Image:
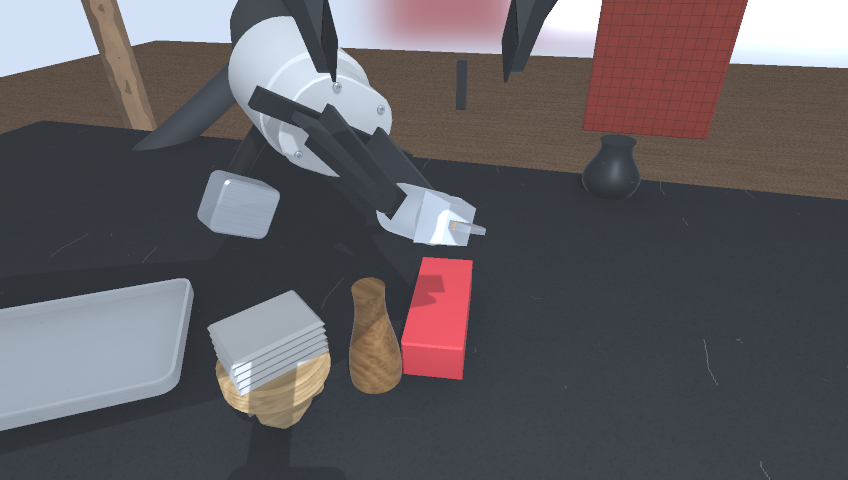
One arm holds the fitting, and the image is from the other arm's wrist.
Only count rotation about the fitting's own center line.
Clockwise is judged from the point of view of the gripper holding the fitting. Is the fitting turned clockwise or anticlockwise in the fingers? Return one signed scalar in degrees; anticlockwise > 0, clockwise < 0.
-4
